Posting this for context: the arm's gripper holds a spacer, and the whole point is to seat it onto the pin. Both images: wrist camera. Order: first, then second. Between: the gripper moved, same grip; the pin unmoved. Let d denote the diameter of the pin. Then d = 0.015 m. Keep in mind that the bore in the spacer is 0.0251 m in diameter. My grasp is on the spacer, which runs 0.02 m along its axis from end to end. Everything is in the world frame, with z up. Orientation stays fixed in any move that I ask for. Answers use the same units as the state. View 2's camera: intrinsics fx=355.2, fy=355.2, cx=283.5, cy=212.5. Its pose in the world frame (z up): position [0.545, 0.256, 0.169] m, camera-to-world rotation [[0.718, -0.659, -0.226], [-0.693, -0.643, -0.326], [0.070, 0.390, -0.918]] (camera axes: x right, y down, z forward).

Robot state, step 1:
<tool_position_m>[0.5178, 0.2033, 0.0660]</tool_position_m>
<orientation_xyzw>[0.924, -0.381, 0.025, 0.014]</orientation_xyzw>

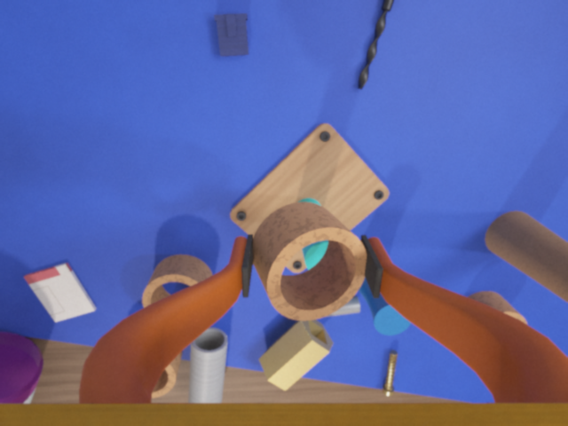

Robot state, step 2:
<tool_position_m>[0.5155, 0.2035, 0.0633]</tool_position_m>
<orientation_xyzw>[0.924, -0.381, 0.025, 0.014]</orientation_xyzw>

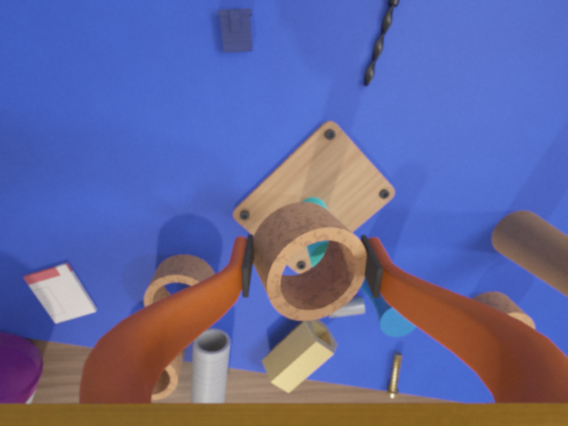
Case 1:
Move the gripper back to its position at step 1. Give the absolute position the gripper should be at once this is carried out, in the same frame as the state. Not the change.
[0.5178, 0.2033, 0.0660]
